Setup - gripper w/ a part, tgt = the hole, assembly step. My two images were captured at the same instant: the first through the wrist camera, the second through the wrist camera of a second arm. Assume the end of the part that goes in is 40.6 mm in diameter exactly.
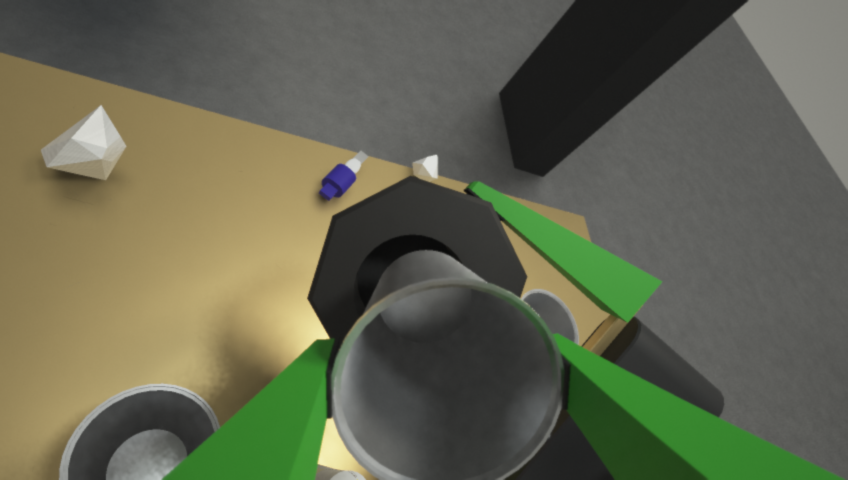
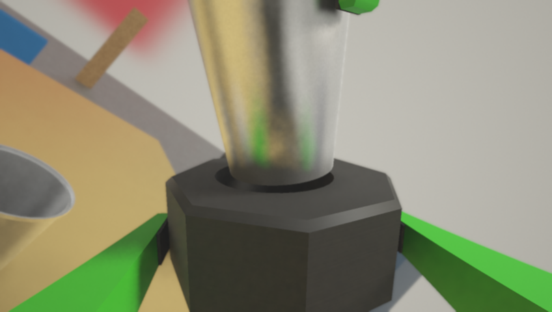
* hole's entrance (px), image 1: [412, 292]
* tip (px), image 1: [425, 298]
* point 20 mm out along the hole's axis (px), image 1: [415, 303]
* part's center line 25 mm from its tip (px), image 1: [431, 321]
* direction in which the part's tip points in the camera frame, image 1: [-0.08, -0.20, 0.98]
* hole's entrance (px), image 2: [274, 173]
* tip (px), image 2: [281, 165]
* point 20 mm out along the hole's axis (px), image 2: [275, 126]
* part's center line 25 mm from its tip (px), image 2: [276, 103]
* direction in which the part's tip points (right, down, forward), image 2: [0.07, 0.96, 0.28]
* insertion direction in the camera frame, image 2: [-0.02, 0.98, 0.21]
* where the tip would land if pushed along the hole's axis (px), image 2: [281, 176]
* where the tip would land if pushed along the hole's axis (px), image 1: [424, 295]
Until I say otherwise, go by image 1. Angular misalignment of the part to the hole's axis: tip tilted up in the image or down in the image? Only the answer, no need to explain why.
up
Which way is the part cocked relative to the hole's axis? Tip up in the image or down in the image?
up
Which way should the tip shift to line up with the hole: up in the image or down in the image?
up
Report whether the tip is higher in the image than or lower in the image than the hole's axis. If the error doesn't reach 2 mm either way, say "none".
none
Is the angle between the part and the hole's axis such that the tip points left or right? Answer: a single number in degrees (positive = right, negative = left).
0.5
